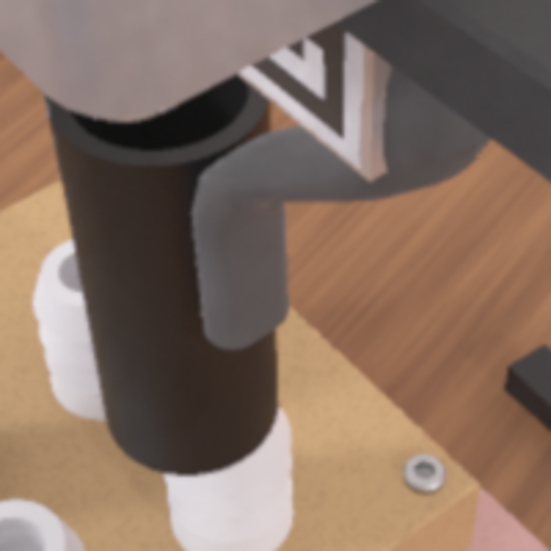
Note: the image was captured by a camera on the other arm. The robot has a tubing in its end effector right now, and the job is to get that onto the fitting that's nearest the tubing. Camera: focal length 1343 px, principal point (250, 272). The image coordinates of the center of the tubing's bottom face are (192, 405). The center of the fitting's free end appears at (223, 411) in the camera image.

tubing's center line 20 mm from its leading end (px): (180, 292)
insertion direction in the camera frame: [0.03, 0.67, 0.74]
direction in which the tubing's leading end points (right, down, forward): [0.03, 0.68, 0.73]
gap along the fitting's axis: 5 mm
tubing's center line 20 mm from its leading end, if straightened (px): (179, 294)
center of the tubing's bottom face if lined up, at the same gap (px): (221, 385)
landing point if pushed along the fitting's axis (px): (194, 431)

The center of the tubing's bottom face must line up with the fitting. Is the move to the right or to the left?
right

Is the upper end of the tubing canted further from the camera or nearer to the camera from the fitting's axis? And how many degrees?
0°

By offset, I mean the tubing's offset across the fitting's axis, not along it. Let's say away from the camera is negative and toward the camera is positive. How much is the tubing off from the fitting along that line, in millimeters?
+2 mm
